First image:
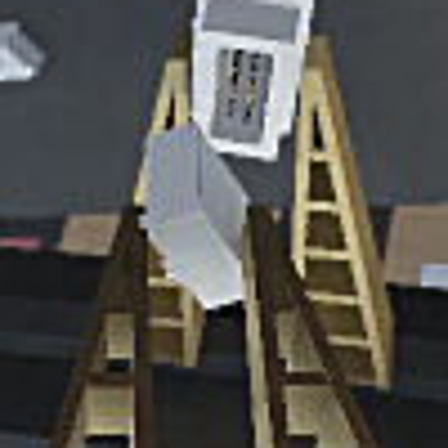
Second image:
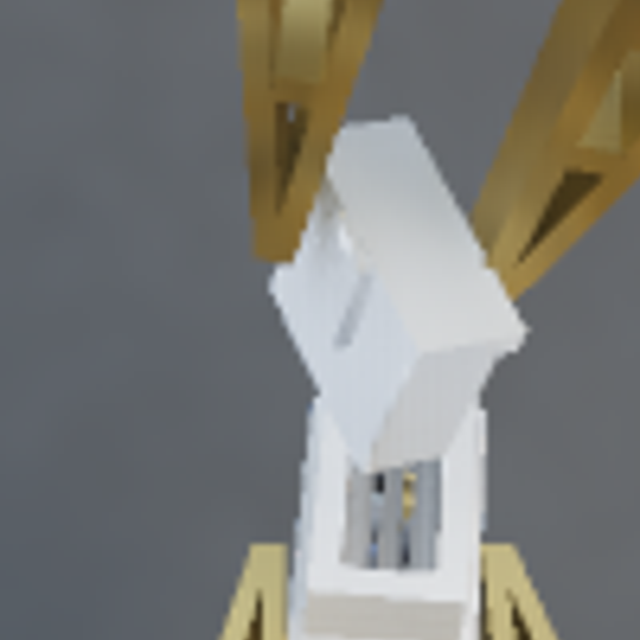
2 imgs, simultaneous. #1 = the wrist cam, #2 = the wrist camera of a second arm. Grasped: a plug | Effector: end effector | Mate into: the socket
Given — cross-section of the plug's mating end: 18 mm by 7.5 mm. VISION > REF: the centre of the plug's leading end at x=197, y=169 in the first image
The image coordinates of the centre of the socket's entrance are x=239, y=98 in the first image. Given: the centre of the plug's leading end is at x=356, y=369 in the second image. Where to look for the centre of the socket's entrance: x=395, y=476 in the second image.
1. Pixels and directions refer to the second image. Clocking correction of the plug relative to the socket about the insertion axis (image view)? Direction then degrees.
CW 28 deg
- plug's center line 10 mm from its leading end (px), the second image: x=392, y=282
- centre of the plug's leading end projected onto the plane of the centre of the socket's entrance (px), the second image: x=350, y=475
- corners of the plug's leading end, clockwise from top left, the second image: x=267, y=286, x=355, y=270, x=449, y=456, x=358, y=477
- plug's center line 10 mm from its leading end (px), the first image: x=201, y=228
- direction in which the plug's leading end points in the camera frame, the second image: [-0.20, 0.50, 0.84]
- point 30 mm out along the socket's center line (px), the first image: x=206, y=269
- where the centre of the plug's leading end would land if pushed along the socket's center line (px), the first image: x=213, y=95
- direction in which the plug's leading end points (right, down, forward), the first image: [-0.01, -0.78, 0.62]
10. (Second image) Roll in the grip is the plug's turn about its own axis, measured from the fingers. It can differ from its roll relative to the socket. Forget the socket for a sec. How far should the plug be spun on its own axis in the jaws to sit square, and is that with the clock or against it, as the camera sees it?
28 degrees with the clock
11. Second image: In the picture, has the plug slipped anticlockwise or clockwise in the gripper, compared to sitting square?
anticlockwise
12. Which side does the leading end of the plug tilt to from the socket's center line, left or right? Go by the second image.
left
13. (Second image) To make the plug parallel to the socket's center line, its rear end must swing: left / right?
left
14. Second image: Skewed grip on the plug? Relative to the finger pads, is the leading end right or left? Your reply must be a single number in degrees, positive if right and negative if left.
0
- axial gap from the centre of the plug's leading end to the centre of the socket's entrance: 13.8 mm
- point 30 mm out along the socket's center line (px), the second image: x=422, y=216
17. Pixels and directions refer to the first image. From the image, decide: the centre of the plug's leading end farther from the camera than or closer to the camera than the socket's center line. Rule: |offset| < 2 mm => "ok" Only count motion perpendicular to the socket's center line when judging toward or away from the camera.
ok
